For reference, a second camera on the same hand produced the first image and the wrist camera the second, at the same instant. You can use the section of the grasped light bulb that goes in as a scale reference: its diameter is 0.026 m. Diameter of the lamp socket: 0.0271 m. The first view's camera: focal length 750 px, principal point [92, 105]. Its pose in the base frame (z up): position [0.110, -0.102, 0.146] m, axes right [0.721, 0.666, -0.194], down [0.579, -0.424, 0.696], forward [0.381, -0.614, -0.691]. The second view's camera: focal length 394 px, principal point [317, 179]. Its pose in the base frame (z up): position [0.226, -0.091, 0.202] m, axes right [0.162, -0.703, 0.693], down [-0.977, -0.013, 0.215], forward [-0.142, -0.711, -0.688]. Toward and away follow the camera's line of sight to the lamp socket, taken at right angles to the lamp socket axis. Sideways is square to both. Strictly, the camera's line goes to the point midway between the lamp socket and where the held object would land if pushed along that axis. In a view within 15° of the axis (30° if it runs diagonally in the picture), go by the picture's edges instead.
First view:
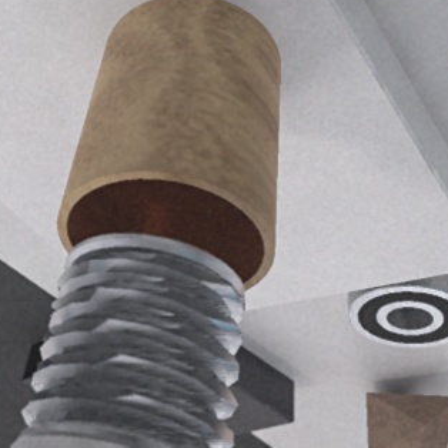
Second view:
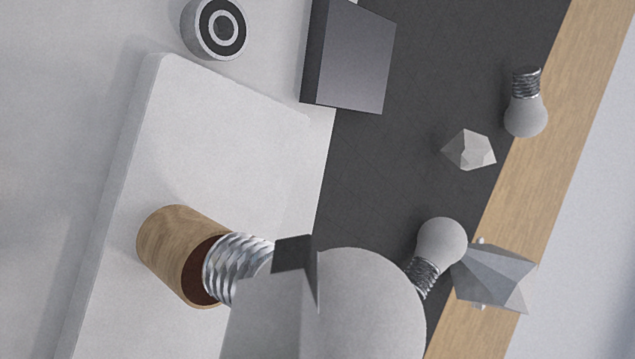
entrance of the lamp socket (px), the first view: [163, 243]
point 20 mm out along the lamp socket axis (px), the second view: [247, 293]
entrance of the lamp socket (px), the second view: [216, 270]
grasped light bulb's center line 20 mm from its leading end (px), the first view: [127, 424]
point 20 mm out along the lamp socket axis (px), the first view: [141, 382]
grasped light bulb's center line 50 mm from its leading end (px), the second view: [338, 319]
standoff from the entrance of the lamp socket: 2.7 mm
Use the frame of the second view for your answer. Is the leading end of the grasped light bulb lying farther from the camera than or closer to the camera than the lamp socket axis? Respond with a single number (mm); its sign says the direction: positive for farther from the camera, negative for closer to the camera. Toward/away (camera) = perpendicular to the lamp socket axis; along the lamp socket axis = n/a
1.4
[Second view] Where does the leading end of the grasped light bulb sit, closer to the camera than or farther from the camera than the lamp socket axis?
farther
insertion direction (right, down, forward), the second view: [-0.69, -0.22, 0.69]
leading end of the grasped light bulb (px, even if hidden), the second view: [230, 264]
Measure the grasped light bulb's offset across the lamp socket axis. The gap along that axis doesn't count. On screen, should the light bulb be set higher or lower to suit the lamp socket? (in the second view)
lower
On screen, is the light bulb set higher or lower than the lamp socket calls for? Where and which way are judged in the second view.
higher
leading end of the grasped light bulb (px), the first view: [154, 277]
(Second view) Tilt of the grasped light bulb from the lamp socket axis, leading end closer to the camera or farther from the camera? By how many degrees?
closer, 2.3°
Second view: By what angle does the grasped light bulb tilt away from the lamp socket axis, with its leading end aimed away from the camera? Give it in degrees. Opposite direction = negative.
-2.3
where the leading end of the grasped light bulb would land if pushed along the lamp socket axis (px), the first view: [156, 261]
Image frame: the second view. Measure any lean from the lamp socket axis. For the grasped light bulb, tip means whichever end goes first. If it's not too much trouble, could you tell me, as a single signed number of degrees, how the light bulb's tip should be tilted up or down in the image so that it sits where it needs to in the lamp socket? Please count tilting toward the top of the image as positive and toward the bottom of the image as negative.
+4.8°
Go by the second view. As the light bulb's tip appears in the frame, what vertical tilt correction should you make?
Tip tilted up
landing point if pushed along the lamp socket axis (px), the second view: [226, 261]
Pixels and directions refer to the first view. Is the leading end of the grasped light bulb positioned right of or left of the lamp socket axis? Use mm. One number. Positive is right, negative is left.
-0.5
